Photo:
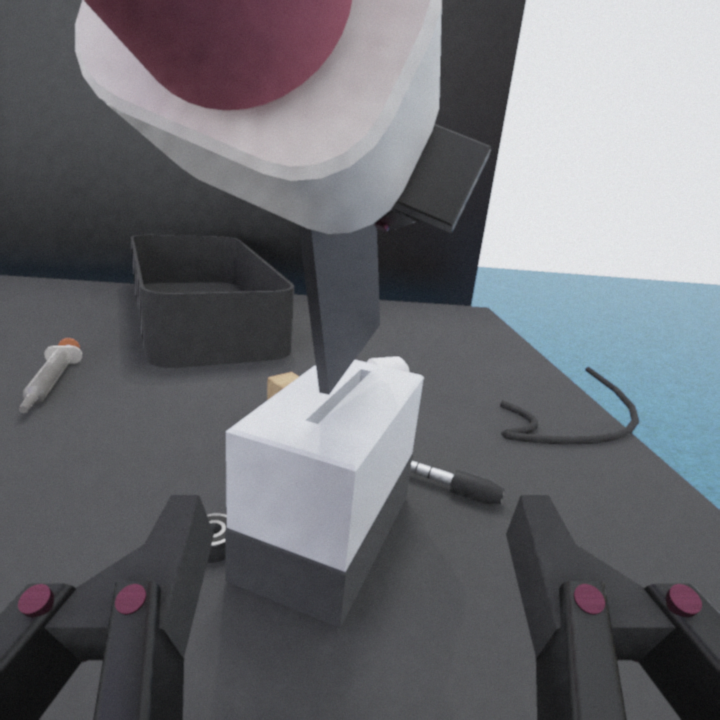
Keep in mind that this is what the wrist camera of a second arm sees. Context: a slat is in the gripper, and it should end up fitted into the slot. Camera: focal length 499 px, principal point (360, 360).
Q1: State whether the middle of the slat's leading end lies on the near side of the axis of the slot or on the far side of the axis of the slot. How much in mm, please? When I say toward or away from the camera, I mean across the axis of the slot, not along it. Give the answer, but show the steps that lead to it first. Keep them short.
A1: Tip at (352, 355), slot at (342, 393)
Gap along the axis ≈ 13.9 mm
Pushed straight in, it lands at (349, 386)
Its miss has a component of 7.6 px to the far side
Scale that way ≈ 1.02 px/mm
Offset = 7.6 / 1.02 = 7.5 mm
Answer: 7.5 mm to the far side

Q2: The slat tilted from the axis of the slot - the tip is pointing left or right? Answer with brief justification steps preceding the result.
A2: Tip at (352, 355)
50 mm back along its center line: (344, 239)
If it were straight, that would be at (363, 233)
The difference has a component of 18.9 px left
At about 2.7 px/mm, that's 18.9 / 2.7 = 7.0 mm
Its tail end leans asin(7.0 / 50) = 8° that way, so its tip points right
Answer: Right

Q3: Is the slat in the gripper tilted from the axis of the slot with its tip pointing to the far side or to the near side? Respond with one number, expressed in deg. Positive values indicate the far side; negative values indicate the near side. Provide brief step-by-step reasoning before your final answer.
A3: If it were straight, the slat would be seen about 69° from end-on
It's seen about 58° from end-on
Its tail end leans 69 - 58 = 11° to the near side, so its tip points to the far side
Answer: 11

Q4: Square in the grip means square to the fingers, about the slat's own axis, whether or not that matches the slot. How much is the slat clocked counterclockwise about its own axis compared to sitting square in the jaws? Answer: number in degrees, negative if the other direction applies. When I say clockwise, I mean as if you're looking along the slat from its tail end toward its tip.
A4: 1
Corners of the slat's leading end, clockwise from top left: (371, 324), (380, 325), (329, 395), (319, 393)
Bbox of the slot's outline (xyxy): [304, 368, 371, 424]
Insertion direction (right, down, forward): [-0.09, 0.92, 0.37]
